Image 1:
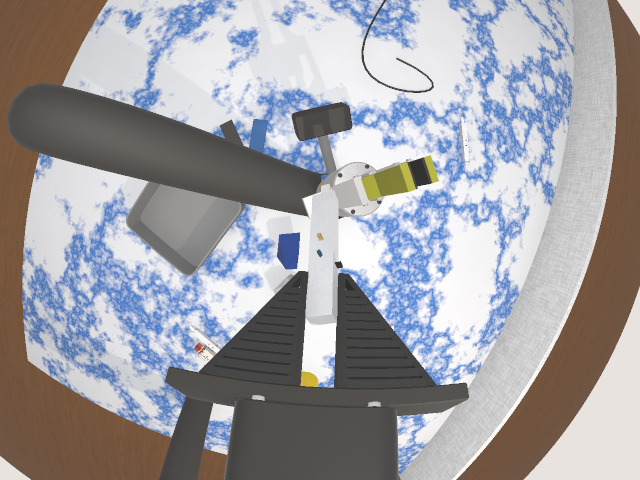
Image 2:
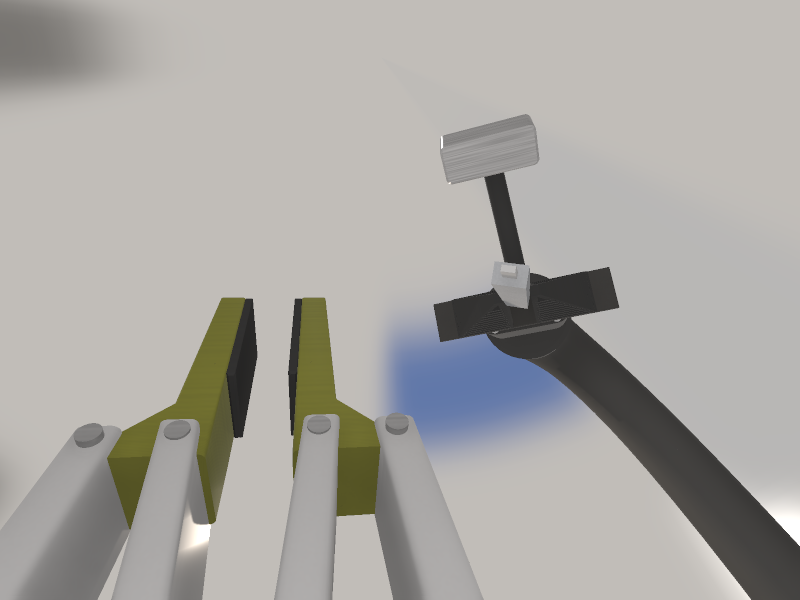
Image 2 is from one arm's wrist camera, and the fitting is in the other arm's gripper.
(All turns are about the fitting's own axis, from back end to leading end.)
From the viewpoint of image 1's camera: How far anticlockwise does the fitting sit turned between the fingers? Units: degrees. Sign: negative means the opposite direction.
20
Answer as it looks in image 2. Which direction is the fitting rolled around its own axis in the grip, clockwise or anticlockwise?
clockwise
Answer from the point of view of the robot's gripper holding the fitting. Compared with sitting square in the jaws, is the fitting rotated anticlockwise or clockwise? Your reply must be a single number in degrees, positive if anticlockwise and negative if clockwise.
20
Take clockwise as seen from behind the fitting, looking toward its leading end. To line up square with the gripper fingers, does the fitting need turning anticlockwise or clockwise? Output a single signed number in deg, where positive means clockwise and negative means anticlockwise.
20
